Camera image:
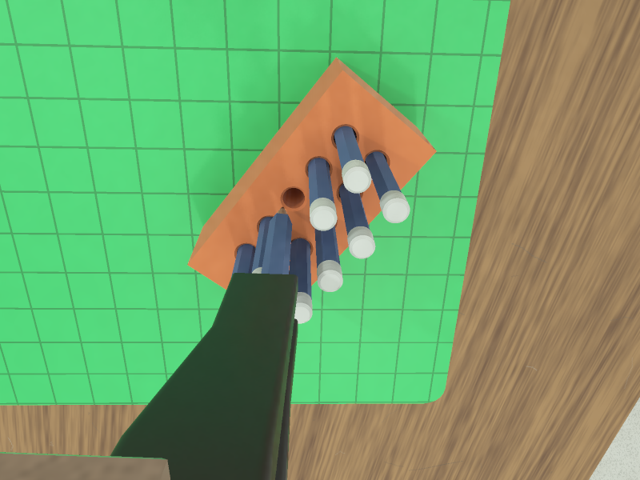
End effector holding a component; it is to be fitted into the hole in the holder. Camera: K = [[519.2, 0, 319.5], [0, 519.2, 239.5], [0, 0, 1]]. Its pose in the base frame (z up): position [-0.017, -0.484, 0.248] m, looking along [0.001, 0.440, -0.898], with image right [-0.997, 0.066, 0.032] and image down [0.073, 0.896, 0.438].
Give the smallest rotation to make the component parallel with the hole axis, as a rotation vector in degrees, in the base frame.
[0, -1, 0]
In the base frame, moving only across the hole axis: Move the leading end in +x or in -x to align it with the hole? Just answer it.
-x
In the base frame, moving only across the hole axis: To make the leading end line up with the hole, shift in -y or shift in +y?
-y
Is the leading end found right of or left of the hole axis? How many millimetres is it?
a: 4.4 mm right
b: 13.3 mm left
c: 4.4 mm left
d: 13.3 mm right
c
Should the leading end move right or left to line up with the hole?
right
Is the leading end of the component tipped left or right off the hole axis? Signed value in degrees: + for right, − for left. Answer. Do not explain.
1
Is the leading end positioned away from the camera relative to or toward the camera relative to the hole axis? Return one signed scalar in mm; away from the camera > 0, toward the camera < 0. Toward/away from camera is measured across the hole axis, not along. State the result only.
3.0
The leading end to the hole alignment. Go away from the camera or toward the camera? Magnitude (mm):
toward, 3.0 mm
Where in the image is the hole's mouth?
(293, 199)
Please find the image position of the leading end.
(282, 207)
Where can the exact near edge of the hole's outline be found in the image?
(294, 188)
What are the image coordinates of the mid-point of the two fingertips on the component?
(265, 305)
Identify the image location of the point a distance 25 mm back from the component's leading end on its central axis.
(279, 232)
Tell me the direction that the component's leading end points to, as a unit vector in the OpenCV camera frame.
[-0.02, -0.43, 0.90]
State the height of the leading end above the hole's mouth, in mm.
2.9 mm
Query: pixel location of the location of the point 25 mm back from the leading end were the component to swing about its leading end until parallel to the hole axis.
(280, 232)
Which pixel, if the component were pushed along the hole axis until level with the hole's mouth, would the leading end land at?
(283, 205)
